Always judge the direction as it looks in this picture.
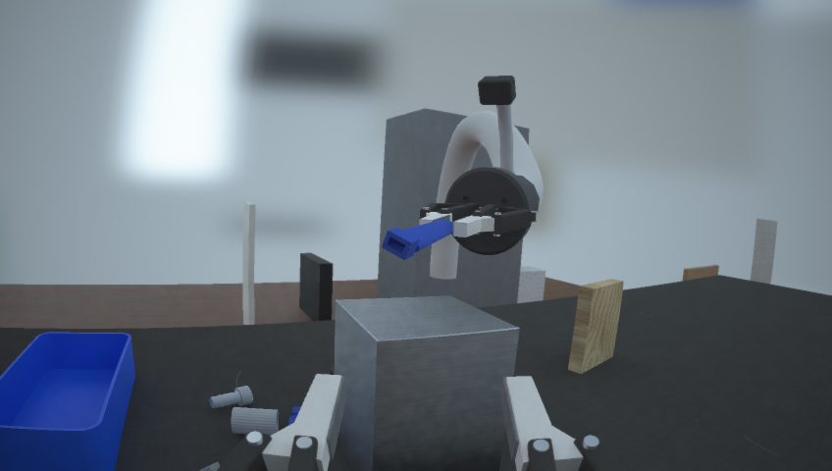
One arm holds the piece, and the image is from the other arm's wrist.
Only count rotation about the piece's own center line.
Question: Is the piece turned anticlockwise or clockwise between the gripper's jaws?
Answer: clockwise
